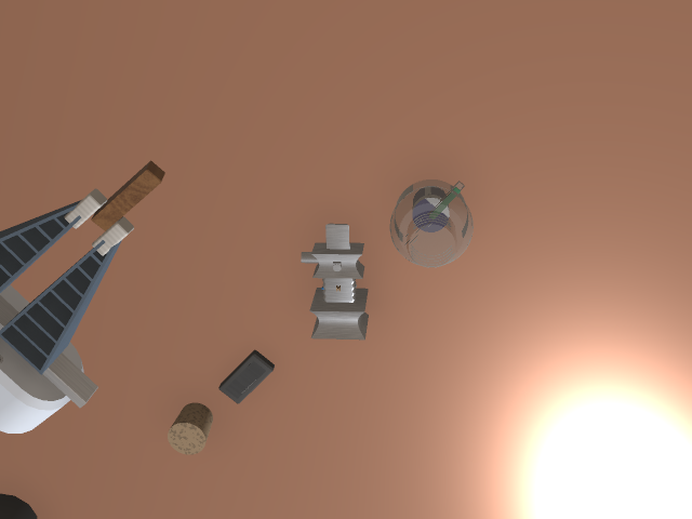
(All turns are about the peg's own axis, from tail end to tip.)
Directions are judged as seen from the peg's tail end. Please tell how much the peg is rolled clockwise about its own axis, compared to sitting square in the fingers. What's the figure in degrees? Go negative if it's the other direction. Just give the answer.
13

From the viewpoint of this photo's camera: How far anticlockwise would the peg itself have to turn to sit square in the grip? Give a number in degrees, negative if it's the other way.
-13

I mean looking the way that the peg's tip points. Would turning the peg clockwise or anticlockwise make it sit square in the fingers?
anticlockwise
